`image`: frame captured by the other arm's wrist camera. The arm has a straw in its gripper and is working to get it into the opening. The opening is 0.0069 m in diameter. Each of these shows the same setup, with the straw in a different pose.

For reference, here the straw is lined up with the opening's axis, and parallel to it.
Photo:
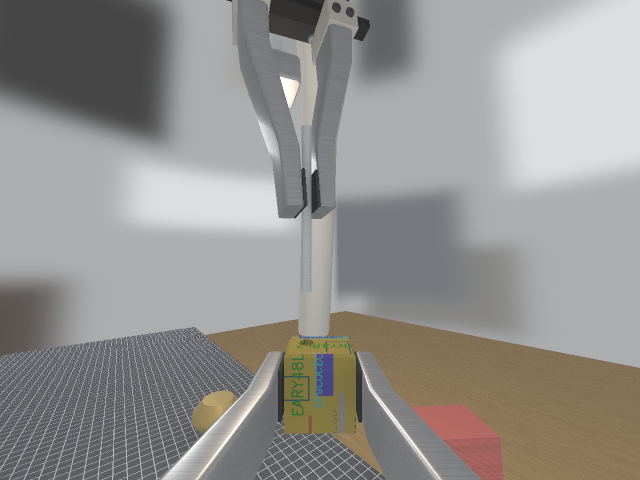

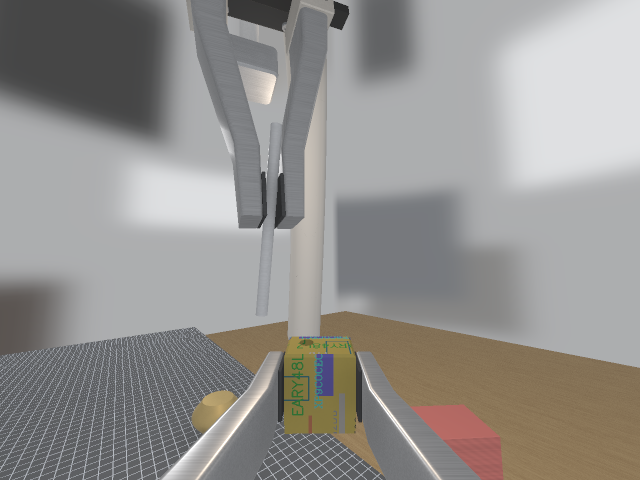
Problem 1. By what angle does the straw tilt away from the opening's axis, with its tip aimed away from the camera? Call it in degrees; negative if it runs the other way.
-1
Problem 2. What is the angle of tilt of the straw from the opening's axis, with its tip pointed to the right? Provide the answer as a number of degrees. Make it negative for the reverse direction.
-5
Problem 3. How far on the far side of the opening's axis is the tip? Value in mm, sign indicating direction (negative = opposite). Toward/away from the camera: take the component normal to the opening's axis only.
-15
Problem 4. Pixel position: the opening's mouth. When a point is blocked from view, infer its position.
(306, 342)
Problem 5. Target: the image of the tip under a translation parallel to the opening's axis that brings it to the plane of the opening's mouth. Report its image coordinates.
(261, 361)

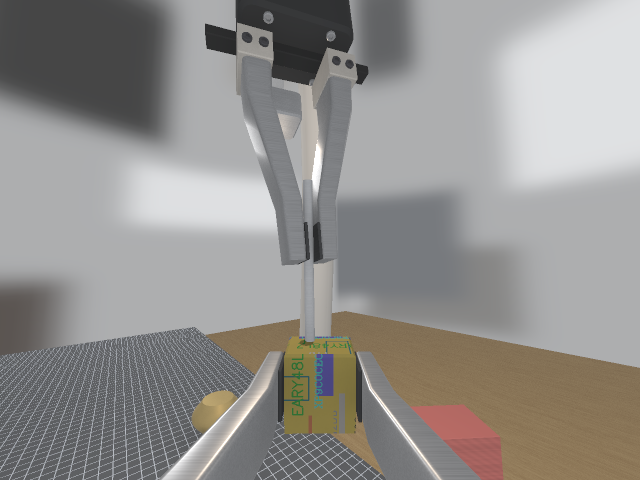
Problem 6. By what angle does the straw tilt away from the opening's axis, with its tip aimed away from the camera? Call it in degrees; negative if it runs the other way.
-3
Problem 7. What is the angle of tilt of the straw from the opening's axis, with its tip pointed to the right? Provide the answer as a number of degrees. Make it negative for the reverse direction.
1
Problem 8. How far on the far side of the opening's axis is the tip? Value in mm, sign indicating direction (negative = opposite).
0
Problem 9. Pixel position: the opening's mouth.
(306, 342)
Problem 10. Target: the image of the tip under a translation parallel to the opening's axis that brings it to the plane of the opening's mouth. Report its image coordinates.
(310, 342)

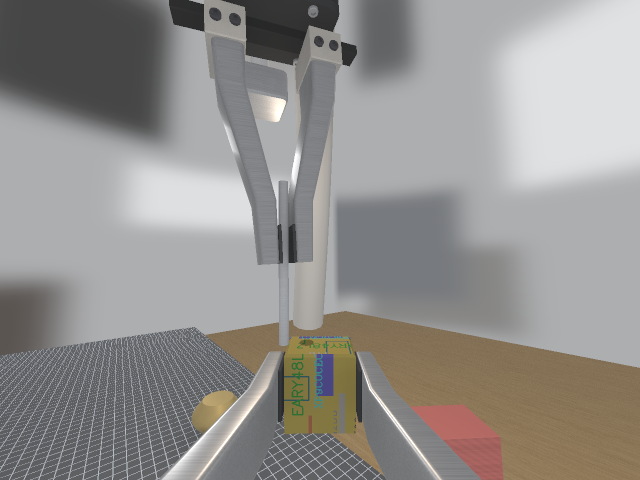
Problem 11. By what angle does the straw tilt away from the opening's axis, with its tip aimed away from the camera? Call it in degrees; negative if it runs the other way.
-6
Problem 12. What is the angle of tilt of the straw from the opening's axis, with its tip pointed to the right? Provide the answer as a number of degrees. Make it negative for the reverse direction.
0
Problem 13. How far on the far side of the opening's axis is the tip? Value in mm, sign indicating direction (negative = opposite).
-2
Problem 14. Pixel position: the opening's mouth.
(306, 342)
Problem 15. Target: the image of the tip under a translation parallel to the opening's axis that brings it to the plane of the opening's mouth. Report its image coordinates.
(284, 345)

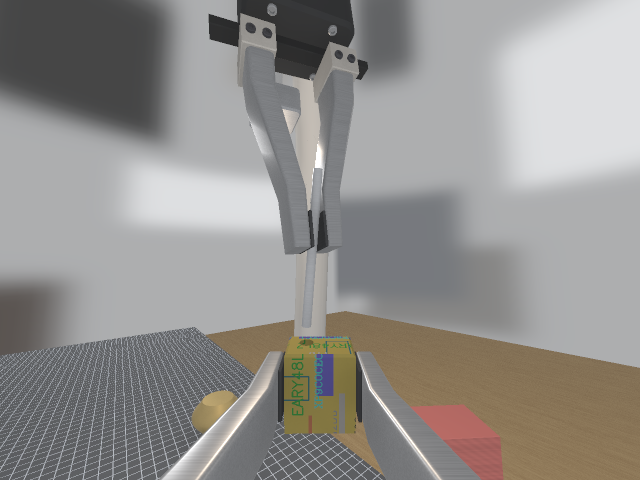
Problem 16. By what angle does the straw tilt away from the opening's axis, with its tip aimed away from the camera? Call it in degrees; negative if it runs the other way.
0
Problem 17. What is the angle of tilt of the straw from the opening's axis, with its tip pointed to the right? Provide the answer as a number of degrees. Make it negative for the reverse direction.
-4
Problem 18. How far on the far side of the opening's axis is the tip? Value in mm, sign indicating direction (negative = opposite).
4
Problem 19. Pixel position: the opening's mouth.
(306, 342)
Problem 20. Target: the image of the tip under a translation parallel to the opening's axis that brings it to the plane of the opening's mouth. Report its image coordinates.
(306, 338)

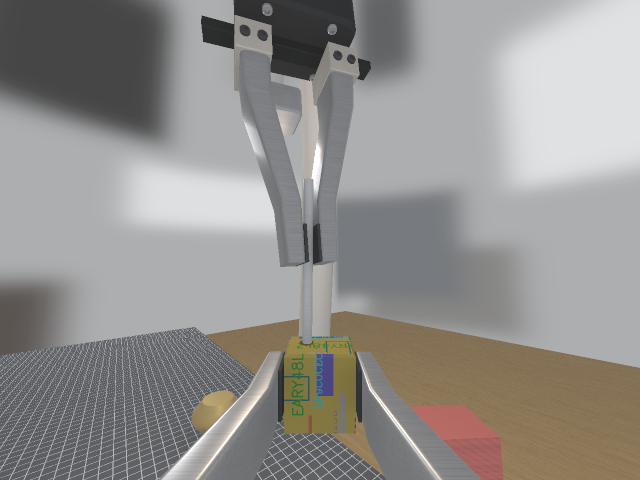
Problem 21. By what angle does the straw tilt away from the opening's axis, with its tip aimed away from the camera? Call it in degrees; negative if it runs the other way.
0
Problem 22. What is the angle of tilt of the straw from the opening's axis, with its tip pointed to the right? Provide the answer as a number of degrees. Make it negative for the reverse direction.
-1
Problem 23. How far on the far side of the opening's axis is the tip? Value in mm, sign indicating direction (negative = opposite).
0
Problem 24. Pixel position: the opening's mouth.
(306, 342)
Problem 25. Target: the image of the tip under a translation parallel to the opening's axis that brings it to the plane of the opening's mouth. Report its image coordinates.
(307, 342)

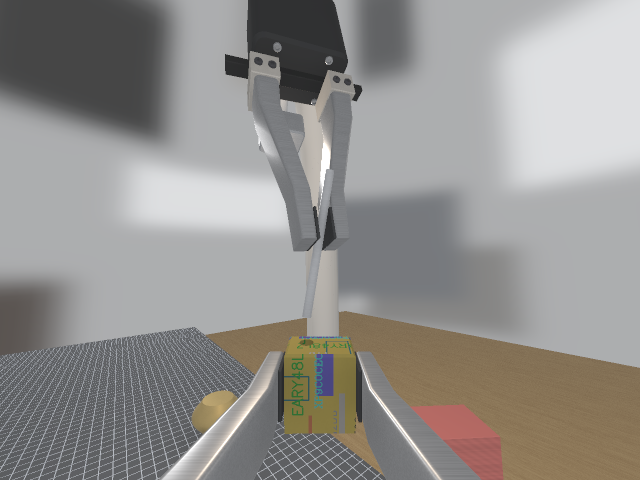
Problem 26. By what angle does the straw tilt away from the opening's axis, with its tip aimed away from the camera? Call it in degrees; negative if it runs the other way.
-3
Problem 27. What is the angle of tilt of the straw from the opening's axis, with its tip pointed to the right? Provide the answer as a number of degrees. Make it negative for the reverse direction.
-9
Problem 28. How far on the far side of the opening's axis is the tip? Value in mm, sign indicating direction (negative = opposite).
10
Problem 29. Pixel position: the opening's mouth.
(306, 342)
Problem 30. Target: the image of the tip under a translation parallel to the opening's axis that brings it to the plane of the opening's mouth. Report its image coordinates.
(306, 334)

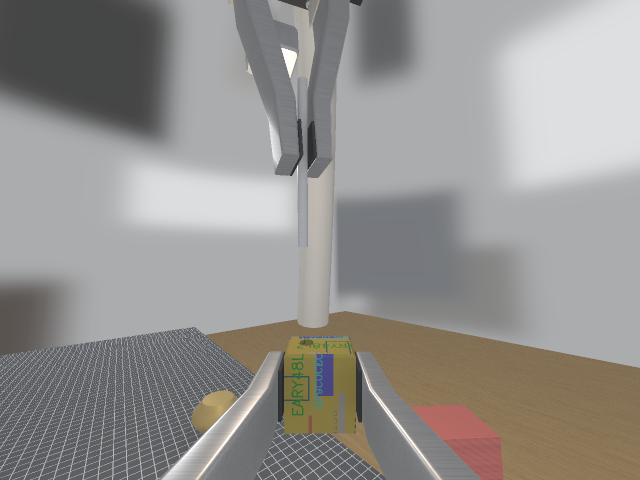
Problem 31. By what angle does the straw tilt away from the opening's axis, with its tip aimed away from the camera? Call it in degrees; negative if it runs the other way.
0
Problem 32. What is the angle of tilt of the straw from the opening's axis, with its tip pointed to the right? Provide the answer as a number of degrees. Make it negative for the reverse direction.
0
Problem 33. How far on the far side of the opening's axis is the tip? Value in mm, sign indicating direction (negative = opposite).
-1
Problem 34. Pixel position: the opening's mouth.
(306, 342)
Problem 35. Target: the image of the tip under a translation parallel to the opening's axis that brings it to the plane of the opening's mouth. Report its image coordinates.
(303, 343)
